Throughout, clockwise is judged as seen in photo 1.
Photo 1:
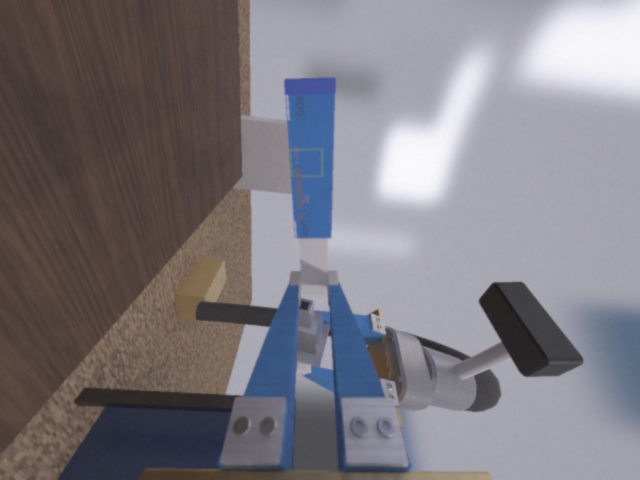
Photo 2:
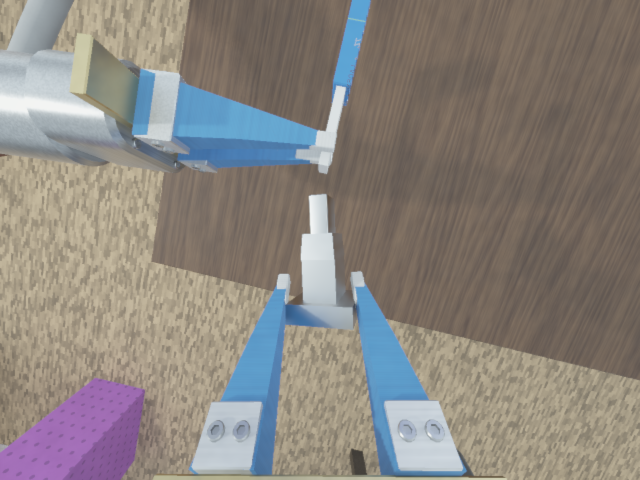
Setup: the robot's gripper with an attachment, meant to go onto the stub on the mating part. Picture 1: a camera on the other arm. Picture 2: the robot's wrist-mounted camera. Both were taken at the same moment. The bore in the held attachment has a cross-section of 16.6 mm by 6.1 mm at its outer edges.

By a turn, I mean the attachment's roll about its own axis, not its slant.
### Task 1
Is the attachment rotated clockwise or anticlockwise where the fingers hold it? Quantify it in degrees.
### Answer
clockwise, 15°
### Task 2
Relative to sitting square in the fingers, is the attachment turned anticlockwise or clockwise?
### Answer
clockwise
